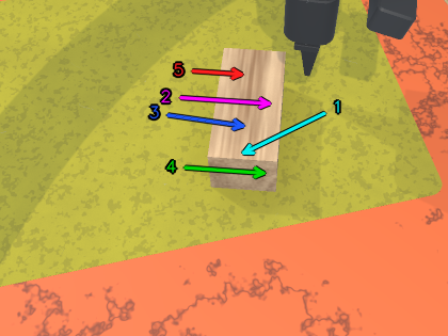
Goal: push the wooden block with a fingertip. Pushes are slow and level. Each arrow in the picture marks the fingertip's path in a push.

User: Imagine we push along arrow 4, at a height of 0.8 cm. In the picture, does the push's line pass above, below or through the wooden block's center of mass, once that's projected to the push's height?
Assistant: Below it

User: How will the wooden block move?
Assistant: It slides, and turns counterclockwise by about 40° (seen from above).
